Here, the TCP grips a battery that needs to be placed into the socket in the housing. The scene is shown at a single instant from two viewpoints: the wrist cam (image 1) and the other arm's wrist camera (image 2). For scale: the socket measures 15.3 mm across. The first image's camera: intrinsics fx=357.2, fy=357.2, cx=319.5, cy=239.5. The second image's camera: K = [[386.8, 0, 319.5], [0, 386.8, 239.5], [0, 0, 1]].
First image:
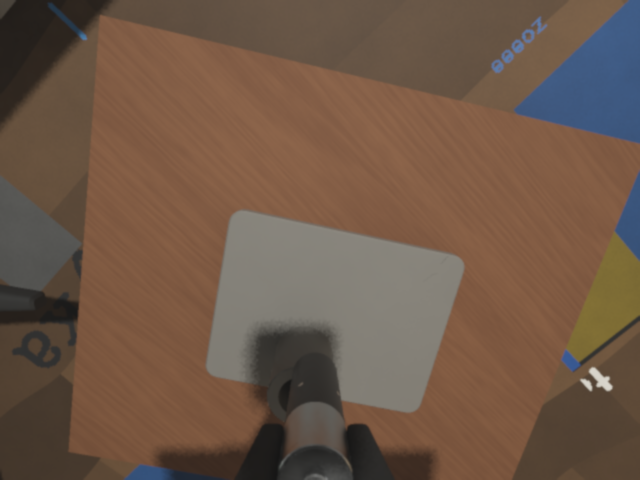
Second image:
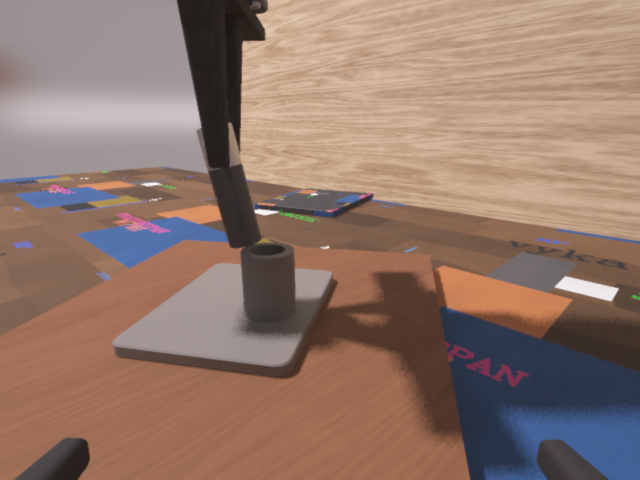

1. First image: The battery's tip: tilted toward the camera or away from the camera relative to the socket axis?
Away

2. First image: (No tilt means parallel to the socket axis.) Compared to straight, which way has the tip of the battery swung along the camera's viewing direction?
Away from the camera

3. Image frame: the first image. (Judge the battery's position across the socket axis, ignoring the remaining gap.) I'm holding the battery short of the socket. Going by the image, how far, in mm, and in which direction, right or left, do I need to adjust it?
4.2 mm, left

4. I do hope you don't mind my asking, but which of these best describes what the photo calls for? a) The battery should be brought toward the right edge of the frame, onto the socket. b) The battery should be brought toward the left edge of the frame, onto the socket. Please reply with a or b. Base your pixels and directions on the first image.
b

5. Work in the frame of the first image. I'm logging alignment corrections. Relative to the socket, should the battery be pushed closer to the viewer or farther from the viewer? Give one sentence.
It should be pushed farther from the viewer.

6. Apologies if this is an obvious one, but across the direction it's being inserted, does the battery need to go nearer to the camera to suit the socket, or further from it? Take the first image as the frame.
further
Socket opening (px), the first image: (301, 397)
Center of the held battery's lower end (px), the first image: (314, 374)
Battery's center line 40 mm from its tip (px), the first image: (314, 450)
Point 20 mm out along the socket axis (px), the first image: (297, 444)
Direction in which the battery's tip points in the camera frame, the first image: [-0.01, -0.03, 1.00]
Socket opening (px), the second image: (267, 249)
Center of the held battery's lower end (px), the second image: (246, 243)
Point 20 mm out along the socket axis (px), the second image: (265, 203)
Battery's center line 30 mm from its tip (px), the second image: (227, 175)
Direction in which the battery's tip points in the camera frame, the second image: [0.21, 0.94, 0.27]
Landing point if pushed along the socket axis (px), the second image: (246, 246)
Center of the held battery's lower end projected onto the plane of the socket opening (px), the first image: (314, 371)

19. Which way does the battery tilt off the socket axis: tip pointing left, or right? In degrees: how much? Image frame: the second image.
Right, 11°

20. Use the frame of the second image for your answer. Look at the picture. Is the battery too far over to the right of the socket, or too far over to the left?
left
